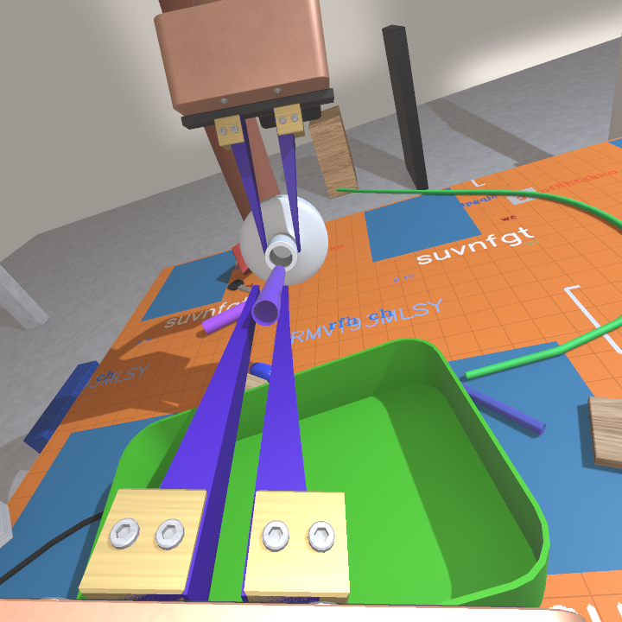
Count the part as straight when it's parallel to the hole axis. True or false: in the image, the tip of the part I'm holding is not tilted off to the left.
False
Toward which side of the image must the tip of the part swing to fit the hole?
Right
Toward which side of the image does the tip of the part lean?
Left
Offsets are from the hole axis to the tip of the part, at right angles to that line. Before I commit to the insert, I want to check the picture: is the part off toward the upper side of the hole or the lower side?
It's off toward the lower side in the picture.
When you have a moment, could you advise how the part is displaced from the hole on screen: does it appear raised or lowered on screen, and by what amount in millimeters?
Lowered, 2.9 mm
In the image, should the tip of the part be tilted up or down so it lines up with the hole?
up
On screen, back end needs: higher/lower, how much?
Lower, 10.9°
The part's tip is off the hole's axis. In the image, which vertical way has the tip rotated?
Down
